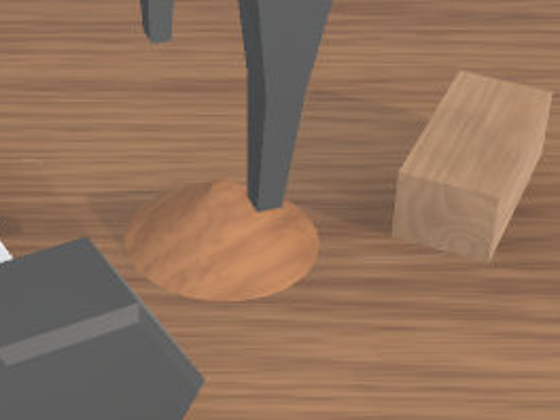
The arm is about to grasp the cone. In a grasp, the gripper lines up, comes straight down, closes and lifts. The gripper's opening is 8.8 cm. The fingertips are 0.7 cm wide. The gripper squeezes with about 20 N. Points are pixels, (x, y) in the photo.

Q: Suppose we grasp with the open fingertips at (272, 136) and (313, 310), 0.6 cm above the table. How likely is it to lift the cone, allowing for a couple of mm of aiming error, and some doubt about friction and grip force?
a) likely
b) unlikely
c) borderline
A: b
